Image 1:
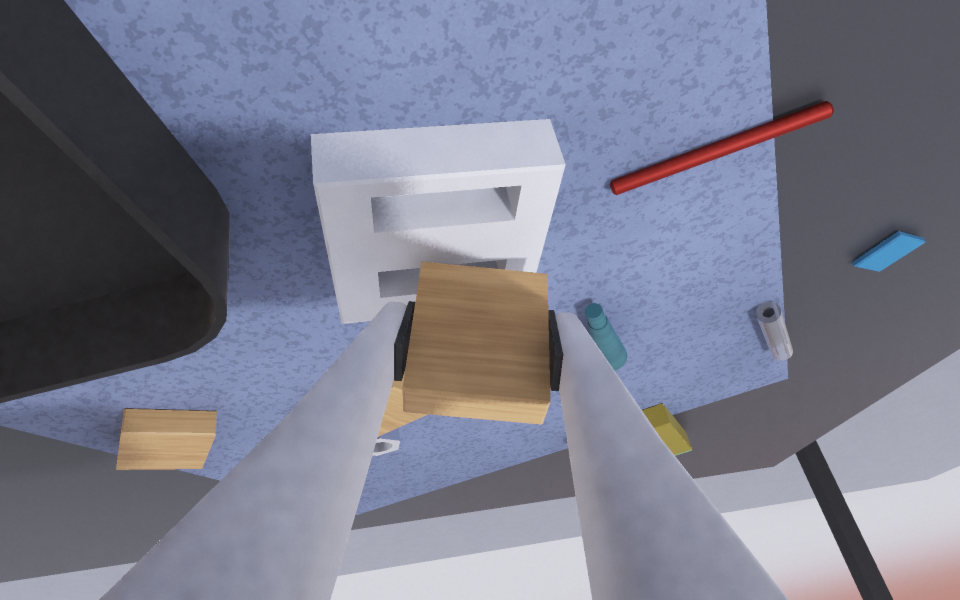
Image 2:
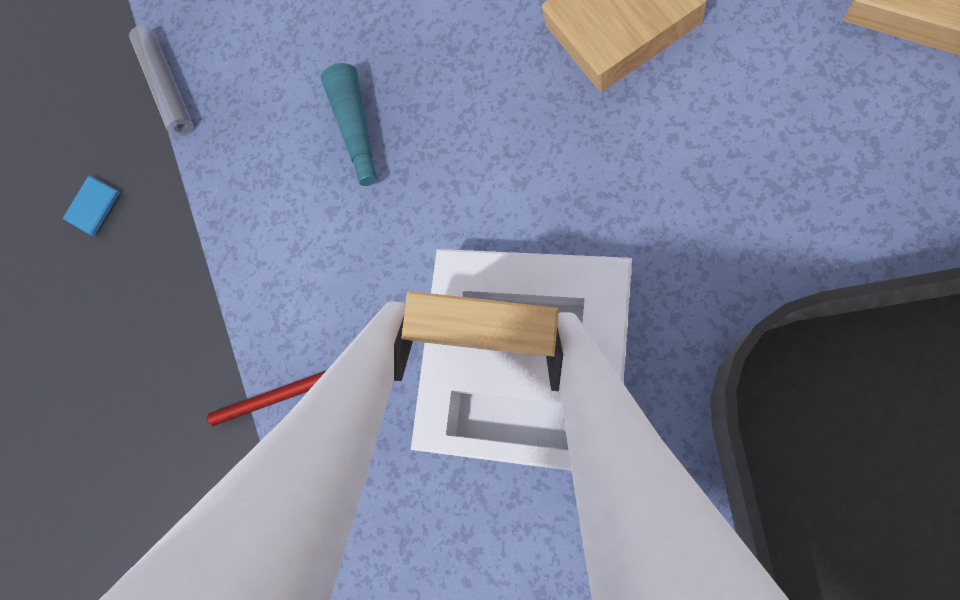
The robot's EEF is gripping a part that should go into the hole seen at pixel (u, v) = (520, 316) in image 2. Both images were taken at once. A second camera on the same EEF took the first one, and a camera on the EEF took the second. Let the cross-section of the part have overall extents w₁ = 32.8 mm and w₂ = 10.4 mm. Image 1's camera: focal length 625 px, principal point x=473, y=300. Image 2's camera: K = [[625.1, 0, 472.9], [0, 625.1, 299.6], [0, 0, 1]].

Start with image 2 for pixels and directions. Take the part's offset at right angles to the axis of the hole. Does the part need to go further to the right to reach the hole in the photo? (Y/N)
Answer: Y
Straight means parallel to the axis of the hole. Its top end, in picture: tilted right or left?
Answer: right
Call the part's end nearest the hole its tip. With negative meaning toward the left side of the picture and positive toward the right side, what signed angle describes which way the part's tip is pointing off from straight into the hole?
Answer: -13°
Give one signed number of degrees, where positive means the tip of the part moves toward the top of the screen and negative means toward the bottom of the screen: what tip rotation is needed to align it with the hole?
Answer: -8
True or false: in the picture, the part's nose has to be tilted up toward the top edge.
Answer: False
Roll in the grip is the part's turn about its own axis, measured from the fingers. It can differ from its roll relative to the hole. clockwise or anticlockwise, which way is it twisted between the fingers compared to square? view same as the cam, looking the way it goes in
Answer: clockwise
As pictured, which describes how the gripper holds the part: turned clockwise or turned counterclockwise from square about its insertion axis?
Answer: It's held turned clockwise from square.
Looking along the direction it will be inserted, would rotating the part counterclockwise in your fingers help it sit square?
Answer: Yes
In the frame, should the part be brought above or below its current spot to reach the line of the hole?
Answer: Above
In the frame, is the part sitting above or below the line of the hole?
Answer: Below
